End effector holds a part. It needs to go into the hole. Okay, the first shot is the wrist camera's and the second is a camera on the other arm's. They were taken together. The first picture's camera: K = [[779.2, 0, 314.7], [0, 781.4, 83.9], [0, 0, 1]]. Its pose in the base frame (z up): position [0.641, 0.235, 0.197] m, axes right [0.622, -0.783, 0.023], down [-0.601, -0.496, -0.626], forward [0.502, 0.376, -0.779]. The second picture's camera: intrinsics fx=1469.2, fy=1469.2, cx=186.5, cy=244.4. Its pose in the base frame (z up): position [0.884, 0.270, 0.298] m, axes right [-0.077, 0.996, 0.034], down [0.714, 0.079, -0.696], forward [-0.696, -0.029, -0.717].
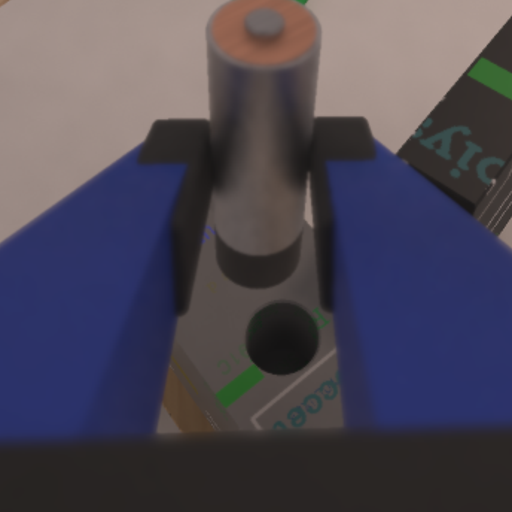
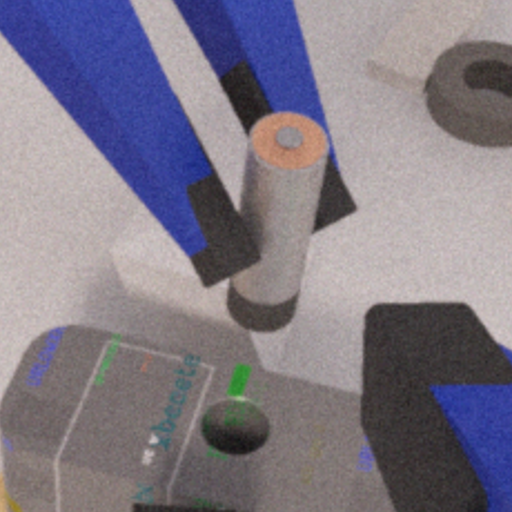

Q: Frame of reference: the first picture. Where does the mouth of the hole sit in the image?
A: x=281, y=337
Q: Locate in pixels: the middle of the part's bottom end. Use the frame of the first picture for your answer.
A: x=258, y=252
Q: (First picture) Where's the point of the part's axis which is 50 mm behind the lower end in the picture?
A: x=264, y=27
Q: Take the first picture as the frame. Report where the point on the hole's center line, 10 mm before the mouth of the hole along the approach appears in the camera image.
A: x=281, y=317
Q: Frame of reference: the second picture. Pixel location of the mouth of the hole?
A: x=235, y=425
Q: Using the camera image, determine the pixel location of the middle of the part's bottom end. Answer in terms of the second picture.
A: x=261, y=305
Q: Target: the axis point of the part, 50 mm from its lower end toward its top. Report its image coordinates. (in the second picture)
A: x=288, y=140
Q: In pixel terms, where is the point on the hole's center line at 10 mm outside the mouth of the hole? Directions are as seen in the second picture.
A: x=238, y=397
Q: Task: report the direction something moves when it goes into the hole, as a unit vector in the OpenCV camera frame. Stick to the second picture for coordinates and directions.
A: [-0.03, 0.70, 0.72]
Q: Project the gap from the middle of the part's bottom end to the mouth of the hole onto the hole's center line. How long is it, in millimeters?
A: 37.7 mm
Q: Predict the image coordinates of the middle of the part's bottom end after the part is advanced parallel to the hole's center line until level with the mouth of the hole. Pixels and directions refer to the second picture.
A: x=249, y=418
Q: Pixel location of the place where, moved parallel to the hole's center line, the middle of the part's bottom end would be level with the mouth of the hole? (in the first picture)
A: x=264, y=336
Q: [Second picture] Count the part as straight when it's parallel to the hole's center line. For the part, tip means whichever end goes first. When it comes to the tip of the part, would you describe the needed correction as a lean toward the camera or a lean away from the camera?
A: Toward
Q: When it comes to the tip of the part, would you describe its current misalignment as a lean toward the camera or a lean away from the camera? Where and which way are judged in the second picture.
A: Away
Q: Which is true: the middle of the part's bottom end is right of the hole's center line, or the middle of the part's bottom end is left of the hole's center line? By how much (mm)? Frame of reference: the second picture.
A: right, 2.8 mm
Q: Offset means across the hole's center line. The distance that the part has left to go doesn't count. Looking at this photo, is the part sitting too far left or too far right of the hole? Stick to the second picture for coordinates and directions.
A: It's sitting too far right.
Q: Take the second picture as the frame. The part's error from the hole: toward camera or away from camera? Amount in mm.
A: Away from camera, 2.2 mm.
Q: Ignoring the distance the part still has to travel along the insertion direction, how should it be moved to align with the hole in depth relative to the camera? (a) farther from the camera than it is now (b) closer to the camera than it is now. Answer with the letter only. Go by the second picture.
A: b
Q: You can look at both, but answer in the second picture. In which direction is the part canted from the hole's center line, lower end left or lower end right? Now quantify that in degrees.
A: left, 2°
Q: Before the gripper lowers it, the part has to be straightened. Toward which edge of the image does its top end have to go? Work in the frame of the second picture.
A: Left
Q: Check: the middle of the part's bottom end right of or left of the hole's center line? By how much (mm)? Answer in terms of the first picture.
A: left, 3.6 mm
